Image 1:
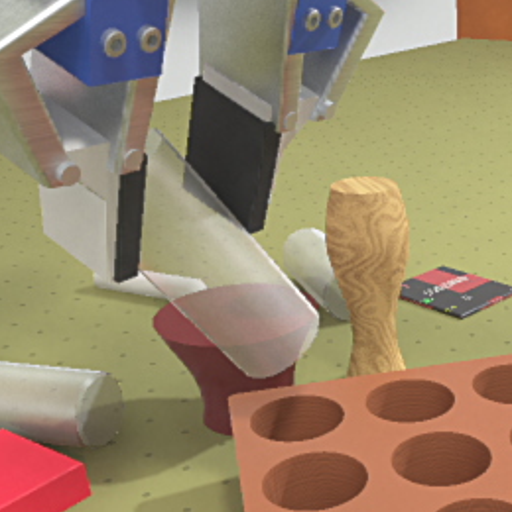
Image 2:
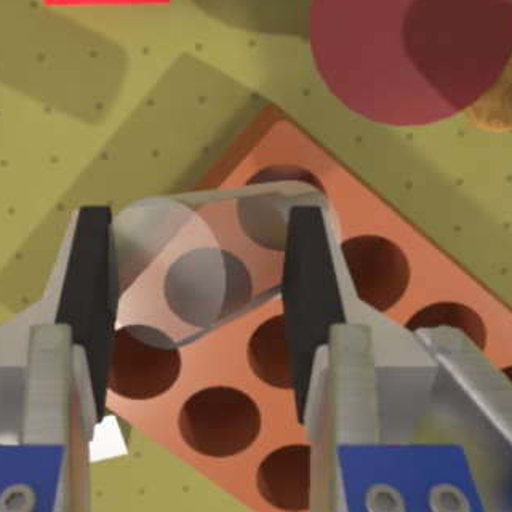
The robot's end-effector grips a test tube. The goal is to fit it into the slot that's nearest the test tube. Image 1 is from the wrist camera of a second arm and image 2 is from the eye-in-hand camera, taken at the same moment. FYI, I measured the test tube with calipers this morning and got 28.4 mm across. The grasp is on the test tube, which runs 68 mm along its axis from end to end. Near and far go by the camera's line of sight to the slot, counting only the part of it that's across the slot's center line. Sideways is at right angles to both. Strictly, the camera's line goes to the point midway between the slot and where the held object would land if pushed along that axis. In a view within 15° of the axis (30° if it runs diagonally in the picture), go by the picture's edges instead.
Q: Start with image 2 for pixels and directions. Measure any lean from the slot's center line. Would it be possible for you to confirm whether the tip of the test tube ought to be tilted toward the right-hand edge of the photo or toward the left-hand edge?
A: It ought to be tilted toward the left-hand edge.
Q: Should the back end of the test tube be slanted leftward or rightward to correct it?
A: It should be slanted rightward.
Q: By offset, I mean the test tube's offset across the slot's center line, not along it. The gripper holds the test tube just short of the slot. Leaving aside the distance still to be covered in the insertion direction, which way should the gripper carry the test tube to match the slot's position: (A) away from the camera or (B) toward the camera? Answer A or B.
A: A
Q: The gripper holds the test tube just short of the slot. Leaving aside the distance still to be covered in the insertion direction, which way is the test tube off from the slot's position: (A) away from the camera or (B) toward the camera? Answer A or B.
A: B
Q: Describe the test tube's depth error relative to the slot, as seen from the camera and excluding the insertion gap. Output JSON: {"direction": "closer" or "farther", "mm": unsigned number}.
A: {"direction": "closer", "mm": 2.3}
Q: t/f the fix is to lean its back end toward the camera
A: false
